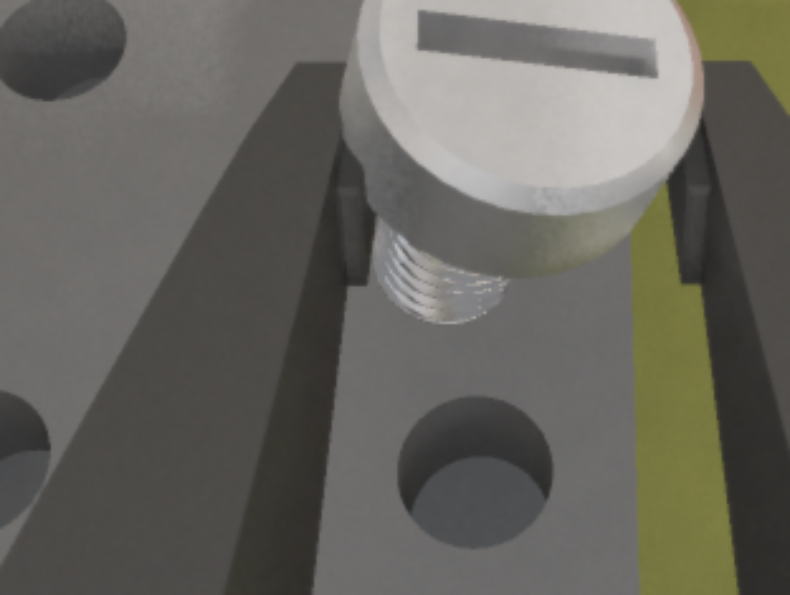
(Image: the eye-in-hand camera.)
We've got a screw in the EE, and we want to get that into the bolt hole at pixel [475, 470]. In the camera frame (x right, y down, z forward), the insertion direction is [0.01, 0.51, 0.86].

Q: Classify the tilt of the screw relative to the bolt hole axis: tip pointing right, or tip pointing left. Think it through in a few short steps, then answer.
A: Tip at (441, 261)
30 mm back along its center line: (502, 127)
If it were straight, that would be at (425, 119)
The difference has a component of 75.2 px right
At about 10.85 px/mm, that's 75.2 / 10.85 = 6.9 mm
Its upper end leans asin(6.9 / 30) = 13° that way, so its tip points left
Answer: Left

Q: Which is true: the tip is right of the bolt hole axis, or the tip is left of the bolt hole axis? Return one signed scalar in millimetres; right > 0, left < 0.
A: -1.2

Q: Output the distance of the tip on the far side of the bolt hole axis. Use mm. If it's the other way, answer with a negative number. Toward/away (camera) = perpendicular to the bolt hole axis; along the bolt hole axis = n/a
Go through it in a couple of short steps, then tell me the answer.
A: Tip at (441, 261), bolt hole at (475, 470)
Gap along the axis ≈ 10.9 mm
Pushed straight in, it lands at (446, 302)
Its miss has a component of 170.4 px farther from the camera
Scale that way ≈ 8.45 px/mm
Offset = 170.4 / 8.45 = 20.2 mm
Answer: 20.2

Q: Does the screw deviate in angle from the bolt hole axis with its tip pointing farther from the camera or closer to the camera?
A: Farther
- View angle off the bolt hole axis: 18°
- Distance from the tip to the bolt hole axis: 20.2 mm
